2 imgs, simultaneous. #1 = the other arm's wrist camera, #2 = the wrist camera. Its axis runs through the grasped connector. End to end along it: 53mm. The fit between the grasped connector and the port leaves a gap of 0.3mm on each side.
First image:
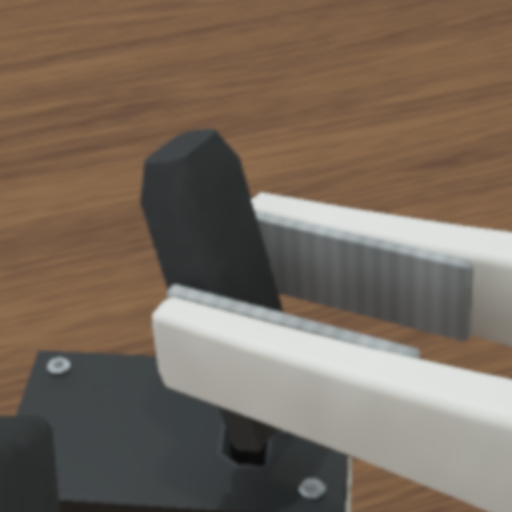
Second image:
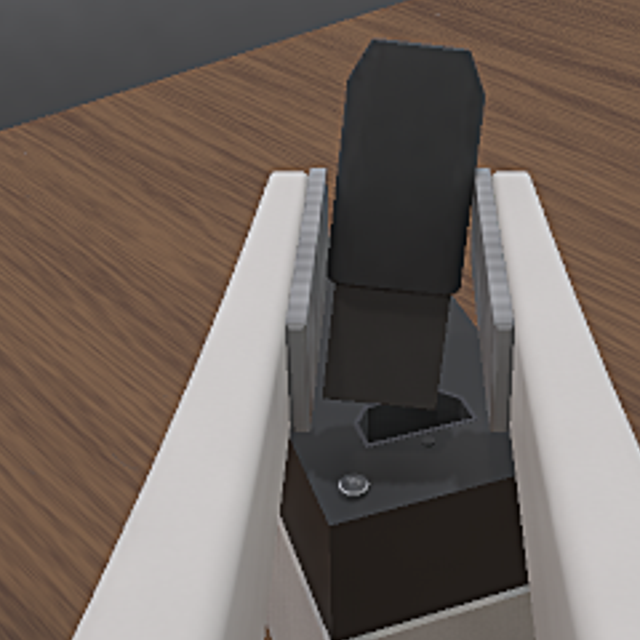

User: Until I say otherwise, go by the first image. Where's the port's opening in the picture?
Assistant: (246, 430)
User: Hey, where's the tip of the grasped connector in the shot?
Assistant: (263, 424)
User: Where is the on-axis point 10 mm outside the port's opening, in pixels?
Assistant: (245, 389)
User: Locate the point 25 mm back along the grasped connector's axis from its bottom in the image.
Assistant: (225, 296)
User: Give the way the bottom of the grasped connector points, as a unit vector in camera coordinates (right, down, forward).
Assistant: [0.28, 0.91, 0.31]
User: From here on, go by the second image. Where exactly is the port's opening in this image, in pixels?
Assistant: (412, 414)
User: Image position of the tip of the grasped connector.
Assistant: (378, 396)
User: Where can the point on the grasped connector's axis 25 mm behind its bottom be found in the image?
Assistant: (398, 233)
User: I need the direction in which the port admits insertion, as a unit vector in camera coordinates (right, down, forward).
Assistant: [-0.01, 0.88, 0.47]
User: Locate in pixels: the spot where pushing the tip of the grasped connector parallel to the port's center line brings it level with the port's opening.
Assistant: (378, 440)
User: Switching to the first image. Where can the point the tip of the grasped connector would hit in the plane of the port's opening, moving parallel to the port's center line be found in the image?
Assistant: (264, 459)
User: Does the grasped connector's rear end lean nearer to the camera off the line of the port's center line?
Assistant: no
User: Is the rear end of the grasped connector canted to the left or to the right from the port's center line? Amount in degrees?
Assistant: 13° left
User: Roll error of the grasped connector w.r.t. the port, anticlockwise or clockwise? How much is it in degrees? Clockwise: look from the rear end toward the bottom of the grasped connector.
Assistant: 21° clockwise
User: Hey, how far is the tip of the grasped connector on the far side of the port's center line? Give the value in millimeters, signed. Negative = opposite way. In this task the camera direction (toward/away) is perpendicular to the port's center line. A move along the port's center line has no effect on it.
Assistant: -7.4
